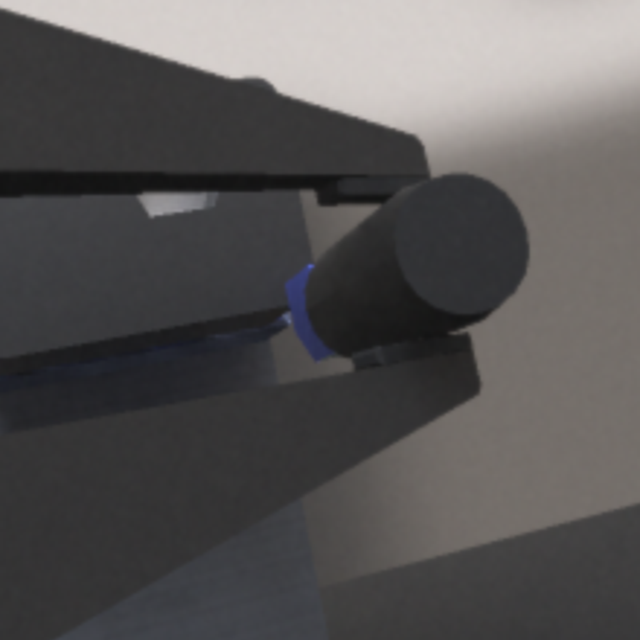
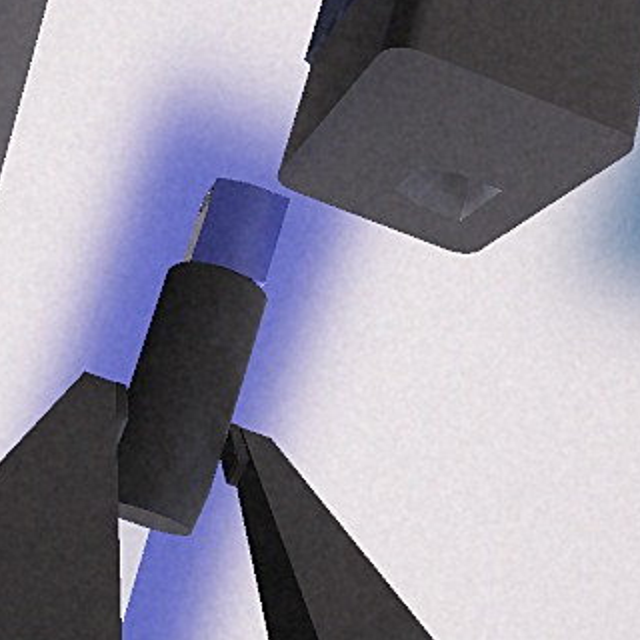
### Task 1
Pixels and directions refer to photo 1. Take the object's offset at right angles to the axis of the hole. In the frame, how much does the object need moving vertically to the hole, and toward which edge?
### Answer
19.9 mm, toward the top edge
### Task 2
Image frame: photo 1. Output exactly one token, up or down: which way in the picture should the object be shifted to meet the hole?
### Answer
up
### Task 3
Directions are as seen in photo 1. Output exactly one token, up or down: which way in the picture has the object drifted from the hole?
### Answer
down
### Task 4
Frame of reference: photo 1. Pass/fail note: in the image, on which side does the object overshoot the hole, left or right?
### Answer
Right
